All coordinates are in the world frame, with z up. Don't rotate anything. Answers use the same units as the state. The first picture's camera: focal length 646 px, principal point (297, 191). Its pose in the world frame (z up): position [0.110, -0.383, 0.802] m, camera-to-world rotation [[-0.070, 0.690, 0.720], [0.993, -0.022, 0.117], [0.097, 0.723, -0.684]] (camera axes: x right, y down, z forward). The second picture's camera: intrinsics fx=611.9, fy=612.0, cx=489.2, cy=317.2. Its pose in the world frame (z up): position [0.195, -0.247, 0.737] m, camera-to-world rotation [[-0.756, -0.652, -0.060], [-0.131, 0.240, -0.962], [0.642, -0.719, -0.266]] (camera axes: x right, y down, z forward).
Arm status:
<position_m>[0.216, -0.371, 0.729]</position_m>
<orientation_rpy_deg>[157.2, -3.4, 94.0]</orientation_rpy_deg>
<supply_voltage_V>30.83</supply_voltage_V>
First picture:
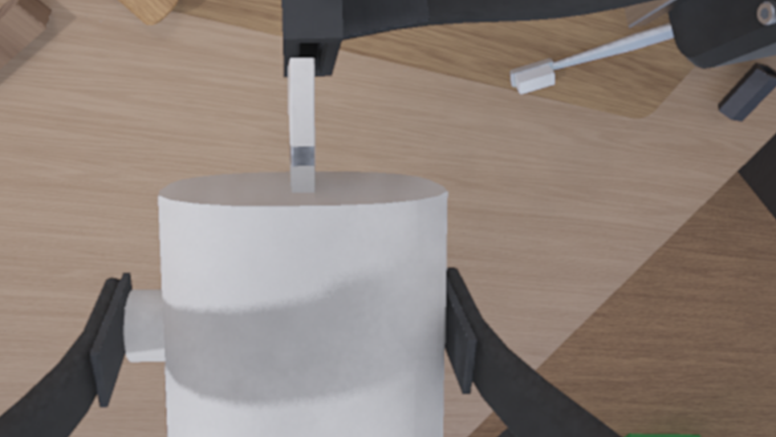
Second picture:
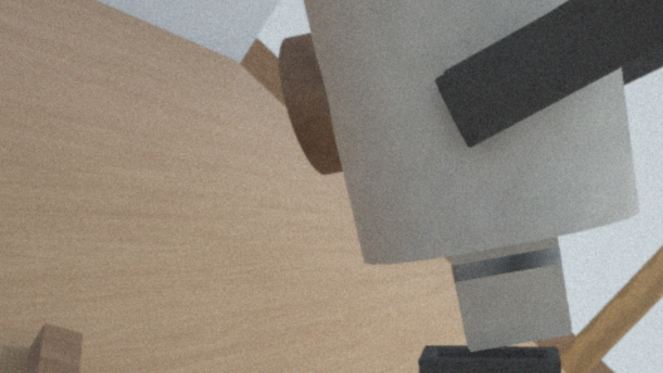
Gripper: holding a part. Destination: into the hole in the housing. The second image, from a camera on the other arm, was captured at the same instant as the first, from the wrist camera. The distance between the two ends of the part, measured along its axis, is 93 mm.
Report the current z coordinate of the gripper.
0.729

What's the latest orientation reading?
[157.2, -3.4, 94.0]

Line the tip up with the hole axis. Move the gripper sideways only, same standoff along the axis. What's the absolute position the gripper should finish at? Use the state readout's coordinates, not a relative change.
[0.220, -0.368, 0.725]
